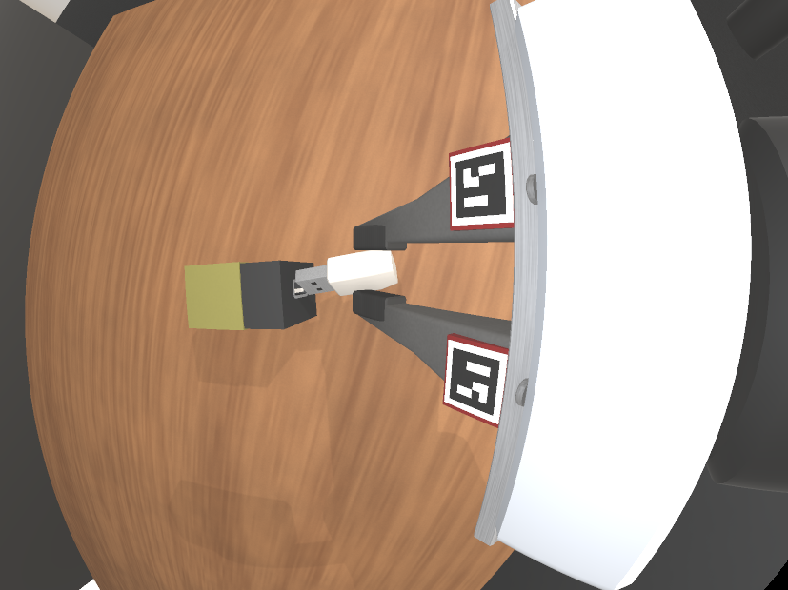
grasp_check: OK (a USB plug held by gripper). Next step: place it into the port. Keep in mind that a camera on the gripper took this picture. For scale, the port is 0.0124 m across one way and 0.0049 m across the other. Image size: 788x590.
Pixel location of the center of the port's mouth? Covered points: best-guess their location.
(300, 288)
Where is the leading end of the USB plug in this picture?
(302, 283)
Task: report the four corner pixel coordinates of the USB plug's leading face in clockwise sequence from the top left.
(295, 270), (308, 284), (308, 295), (294, 281)
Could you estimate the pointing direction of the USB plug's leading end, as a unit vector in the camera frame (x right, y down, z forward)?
[-0.97, 0.18, 0.15]
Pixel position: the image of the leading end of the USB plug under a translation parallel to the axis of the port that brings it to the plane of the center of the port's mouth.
(295, 283)
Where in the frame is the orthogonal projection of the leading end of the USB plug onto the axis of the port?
(307, 287)
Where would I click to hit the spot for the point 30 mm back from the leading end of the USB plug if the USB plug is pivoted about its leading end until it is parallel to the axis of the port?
(385, 278)
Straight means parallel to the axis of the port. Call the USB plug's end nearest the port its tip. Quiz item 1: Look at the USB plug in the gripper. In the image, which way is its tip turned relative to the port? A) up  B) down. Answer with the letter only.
B
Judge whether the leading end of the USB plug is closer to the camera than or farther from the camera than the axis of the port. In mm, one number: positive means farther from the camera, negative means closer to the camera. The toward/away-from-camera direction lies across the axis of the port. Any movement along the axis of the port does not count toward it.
-5.3
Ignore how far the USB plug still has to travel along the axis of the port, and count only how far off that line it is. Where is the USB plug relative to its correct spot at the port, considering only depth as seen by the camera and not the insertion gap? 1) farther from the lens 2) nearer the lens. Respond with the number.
2
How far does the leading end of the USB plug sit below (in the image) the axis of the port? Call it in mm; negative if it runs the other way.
-1.8
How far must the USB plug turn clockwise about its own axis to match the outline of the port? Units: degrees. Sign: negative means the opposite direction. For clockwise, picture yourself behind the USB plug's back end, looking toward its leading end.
-27
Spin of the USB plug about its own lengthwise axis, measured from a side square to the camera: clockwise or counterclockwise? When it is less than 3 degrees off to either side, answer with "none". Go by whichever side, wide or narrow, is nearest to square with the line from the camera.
clockwise
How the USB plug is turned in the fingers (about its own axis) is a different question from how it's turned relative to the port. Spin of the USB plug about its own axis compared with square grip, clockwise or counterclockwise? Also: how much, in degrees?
clockwise, 30 degrees
